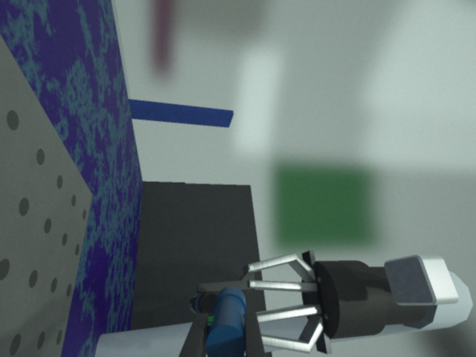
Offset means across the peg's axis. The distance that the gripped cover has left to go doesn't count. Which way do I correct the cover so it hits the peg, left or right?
left
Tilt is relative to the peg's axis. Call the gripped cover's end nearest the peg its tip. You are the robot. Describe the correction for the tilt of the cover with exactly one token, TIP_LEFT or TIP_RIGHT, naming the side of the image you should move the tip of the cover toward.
TIP_LEFT
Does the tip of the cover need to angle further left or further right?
Further left
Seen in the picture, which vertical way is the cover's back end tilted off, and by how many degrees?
Down, 17°
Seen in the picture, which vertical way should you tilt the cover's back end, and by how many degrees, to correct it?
Up, 17°
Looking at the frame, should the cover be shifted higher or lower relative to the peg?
Lower
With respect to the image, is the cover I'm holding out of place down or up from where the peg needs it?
up
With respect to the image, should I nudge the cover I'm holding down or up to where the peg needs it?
down
